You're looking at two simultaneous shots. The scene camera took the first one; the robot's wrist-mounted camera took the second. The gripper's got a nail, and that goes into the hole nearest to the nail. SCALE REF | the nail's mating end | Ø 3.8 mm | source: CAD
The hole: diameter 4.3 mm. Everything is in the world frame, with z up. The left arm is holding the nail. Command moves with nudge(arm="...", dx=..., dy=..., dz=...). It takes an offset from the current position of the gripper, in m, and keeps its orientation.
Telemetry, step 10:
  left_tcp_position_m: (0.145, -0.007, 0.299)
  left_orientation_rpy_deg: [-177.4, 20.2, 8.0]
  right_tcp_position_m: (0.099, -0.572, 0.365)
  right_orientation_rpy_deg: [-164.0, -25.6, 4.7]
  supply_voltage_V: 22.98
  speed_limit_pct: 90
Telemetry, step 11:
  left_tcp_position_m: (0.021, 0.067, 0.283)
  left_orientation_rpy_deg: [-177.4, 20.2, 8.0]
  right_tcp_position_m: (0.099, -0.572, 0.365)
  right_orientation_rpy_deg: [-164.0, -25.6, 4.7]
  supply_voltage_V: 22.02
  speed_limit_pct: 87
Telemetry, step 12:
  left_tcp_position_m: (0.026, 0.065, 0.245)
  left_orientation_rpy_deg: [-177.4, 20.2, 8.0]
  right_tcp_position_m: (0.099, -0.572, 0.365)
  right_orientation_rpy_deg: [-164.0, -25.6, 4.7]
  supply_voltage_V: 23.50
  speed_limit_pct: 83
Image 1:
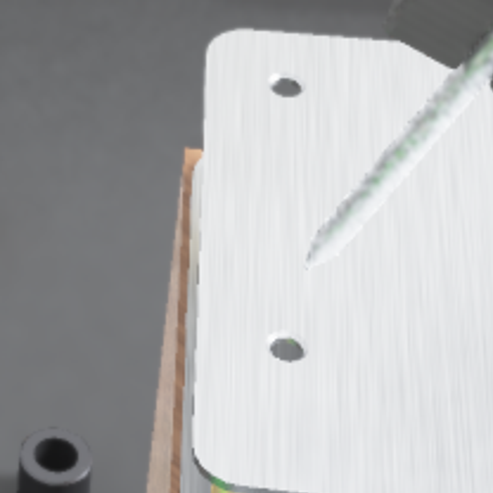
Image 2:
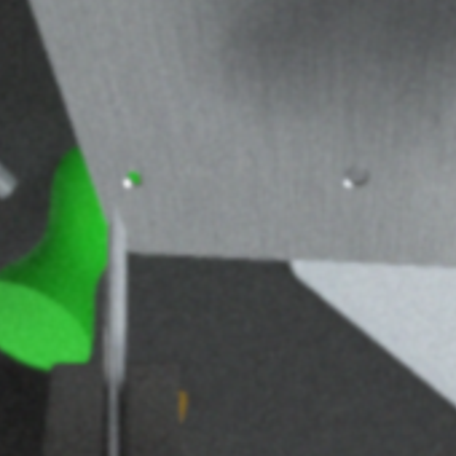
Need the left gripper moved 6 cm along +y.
nudge(arm="left", dx=0.000, dy=0.060, dz=0.000)

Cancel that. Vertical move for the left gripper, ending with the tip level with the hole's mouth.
nudge(arm="left", dx=0.000, dy=0.000, dz=-0.014)
